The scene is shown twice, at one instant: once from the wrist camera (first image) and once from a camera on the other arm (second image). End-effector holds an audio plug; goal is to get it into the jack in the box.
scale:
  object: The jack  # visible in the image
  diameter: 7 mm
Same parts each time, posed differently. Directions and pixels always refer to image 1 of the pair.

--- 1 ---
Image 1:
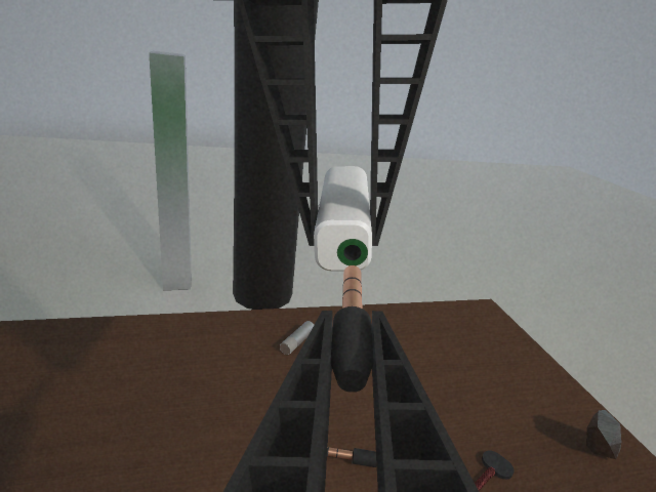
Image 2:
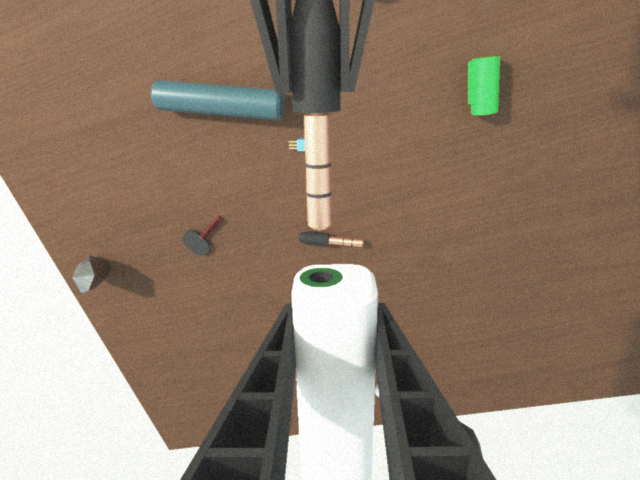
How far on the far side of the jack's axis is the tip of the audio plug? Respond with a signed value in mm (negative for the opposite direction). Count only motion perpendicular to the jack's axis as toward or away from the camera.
0.0
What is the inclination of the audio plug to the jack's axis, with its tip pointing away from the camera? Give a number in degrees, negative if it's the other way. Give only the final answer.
0.0
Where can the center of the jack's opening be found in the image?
(352, 252)

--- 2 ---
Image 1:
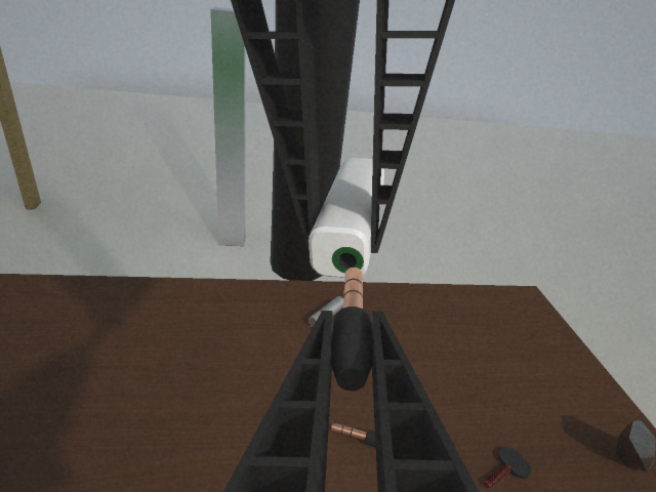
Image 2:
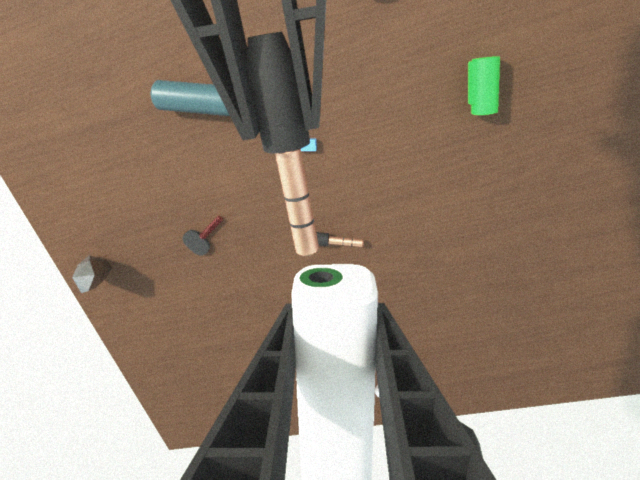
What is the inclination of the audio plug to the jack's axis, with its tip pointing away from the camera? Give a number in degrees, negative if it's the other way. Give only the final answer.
7.9
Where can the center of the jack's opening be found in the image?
(347, 260)
